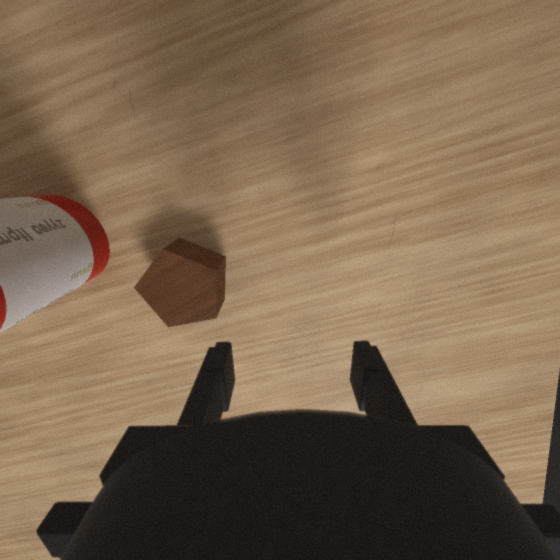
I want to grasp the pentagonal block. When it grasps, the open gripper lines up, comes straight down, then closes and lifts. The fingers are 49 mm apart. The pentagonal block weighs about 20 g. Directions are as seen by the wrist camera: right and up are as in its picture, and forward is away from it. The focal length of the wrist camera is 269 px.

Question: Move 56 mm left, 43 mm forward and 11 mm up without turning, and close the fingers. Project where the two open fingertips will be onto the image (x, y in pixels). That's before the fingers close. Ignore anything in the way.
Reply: (149, 319) and (233, 318)

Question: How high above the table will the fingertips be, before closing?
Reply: 18 mm

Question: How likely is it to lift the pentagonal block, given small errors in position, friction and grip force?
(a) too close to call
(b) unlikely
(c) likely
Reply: c

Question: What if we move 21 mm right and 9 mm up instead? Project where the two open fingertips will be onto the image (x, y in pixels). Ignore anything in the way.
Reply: (284, 341) and (402, 340)
